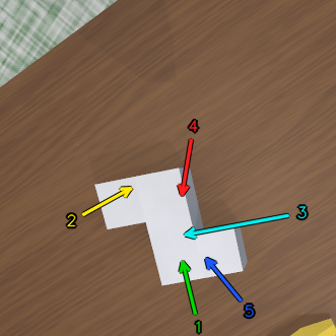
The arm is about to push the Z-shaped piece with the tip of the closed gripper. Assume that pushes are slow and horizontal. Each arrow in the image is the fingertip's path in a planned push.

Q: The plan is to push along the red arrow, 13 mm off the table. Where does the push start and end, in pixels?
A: From (191, 140) to (182, 194)

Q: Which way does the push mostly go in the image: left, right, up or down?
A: down

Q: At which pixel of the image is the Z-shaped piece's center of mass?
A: (176, 225)

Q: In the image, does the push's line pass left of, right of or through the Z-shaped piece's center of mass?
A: Through it

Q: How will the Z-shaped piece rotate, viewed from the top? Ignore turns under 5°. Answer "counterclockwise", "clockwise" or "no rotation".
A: no rotation
